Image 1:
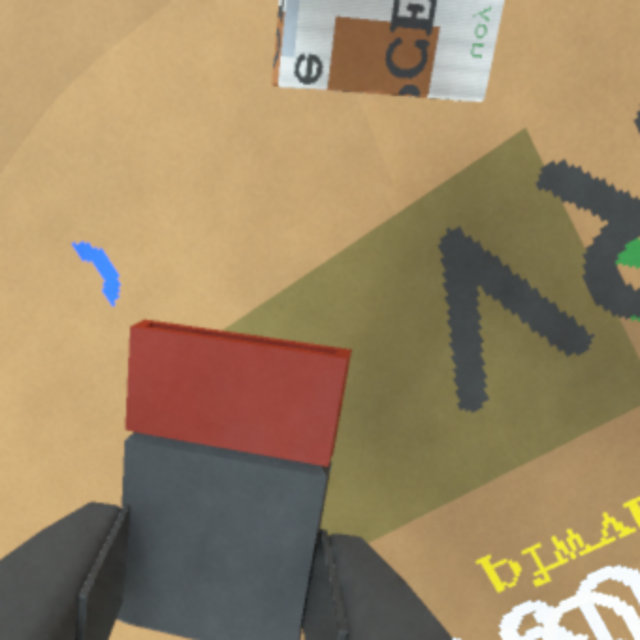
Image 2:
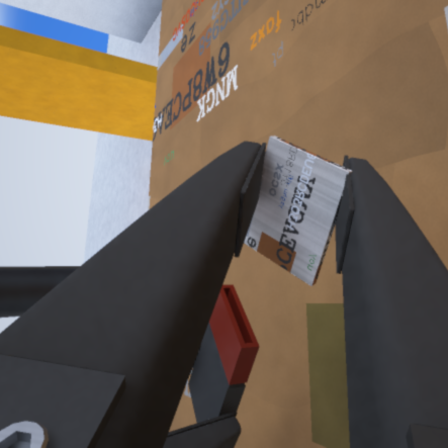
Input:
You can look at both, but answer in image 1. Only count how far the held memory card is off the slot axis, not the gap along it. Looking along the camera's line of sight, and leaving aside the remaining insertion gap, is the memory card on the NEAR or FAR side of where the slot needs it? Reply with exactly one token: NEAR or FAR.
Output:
NEAR
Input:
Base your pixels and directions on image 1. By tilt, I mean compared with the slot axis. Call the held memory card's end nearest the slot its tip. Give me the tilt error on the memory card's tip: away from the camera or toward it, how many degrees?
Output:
Away from the camera, 2°
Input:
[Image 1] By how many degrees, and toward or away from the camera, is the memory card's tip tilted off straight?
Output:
2 degrees, away from the camera.
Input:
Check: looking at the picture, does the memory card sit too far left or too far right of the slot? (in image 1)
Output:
Too far right
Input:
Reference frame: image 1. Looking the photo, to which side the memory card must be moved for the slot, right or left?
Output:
Left
